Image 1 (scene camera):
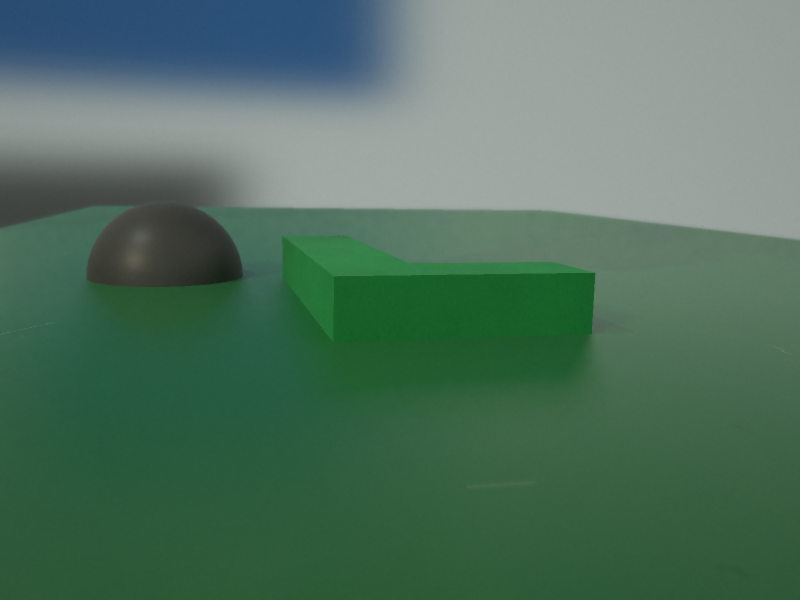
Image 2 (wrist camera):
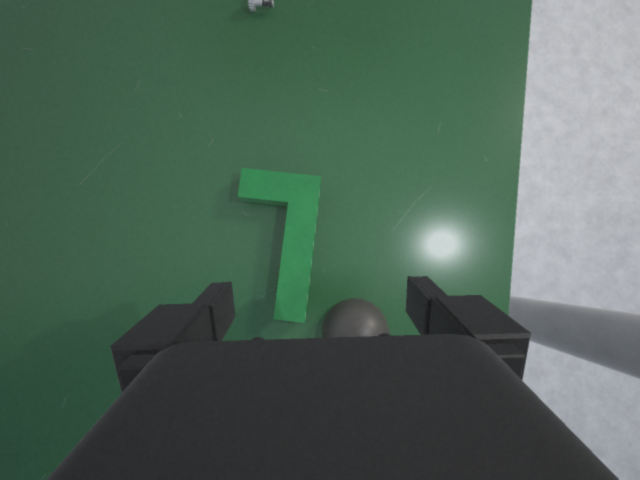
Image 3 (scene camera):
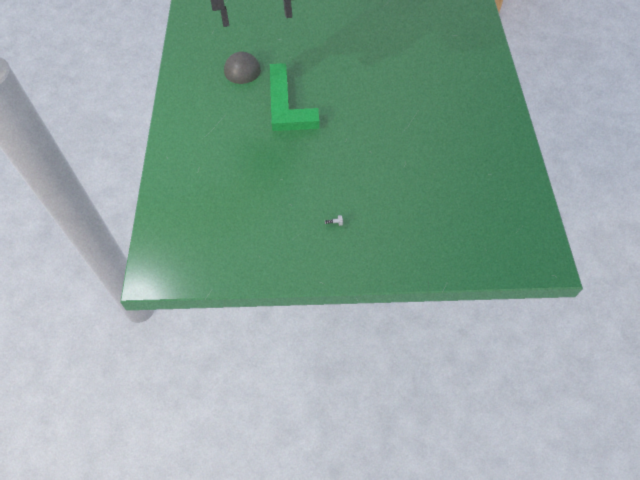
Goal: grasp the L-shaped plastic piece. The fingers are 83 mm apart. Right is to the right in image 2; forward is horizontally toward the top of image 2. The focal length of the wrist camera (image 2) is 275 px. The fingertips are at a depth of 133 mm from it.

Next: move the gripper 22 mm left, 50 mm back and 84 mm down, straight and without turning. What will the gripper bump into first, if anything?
Nothing

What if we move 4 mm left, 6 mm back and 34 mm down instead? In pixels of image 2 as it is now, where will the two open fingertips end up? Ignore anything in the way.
[244, 302] and [382, 298]

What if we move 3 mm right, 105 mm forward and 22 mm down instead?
[255, 117] and [394, 113]
